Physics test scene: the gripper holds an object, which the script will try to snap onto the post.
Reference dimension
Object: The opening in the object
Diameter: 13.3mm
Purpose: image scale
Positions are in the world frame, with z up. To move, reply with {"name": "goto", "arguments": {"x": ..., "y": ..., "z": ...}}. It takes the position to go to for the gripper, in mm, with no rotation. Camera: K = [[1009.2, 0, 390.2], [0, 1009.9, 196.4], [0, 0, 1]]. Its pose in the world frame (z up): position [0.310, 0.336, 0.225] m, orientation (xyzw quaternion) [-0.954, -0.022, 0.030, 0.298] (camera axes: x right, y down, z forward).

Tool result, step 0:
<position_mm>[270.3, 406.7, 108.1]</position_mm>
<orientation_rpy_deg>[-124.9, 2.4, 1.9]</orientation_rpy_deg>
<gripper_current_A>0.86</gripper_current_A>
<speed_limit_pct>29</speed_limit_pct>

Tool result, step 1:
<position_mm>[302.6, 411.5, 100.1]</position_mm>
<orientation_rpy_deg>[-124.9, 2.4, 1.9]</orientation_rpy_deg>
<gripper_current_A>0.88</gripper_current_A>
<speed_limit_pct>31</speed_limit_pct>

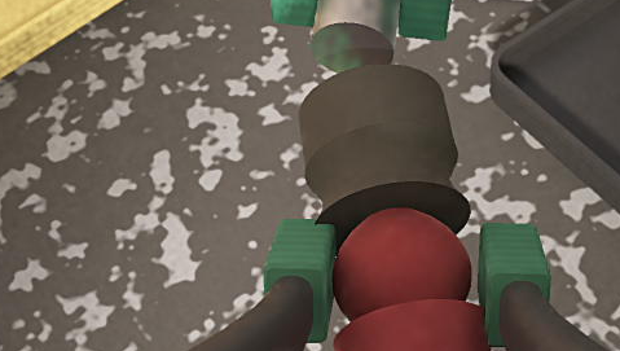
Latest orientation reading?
[-124.9, 2.4, 1.9]
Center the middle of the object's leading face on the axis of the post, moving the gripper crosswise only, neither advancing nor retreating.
{"name": "goto", "arguments": {"x": 298.9, "y": 411.5, "z": 103.7}}
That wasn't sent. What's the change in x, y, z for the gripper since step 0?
[32.3, 4.8, -8.0]
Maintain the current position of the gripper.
{"name": "goto", "arguments": {"x": 302.6, "y": 411.5, "z": 100.1}}
